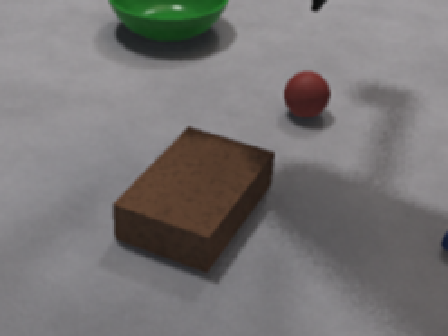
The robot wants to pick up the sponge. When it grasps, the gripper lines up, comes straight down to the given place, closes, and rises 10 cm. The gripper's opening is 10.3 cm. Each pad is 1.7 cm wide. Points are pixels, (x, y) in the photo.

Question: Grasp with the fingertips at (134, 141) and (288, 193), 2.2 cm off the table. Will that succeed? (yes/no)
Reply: yes
